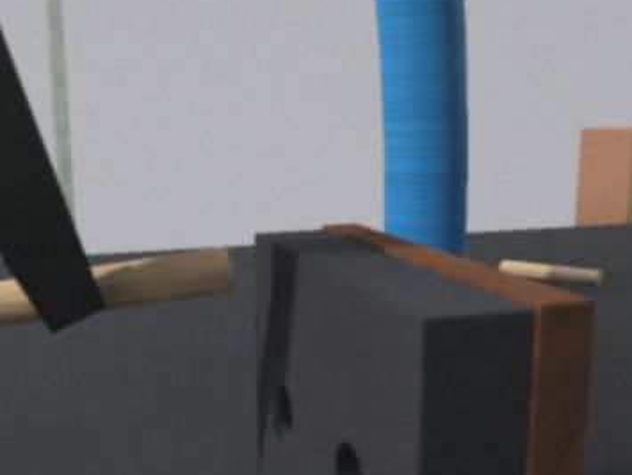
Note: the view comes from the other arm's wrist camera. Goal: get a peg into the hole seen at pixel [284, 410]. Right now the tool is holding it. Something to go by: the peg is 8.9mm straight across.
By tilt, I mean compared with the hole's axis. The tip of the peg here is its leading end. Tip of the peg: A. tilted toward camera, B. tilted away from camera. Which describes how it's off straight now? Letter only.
A

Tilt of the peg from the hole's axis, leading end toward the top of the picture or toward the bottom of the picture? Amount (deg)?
3.4 degrees up

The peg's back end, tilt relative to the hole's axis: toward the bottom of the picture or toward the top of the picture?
down

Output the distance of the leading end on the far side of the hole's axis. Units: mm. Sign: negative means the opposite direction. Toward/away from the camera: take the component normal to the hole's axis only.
-5

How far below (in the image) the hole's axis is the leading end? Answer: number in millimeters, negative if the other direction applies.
-29

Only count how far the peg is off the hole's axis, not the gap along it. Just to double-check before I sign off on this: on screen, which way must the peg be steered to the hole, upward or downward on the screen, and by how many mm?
Downward, 29 mm
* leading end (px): (231, 268)
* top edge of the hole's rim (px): (282, 386)
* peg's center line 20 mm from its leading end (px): (130, 284)
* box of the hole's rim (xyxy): [278, 386, 291, 433]
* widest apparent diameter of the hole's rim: 48 px
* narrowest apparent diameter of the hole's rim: 13 px
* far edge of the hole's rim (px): (278, 408)
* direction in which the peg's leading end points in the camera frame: [0.98, -0.14, -0.13]
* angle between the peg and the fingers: 76.8 degrees
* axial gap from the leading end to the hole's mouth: 10 mm
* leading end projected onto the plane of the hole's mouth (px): (280, 265)
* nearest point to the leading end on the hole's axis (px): (236, 414)
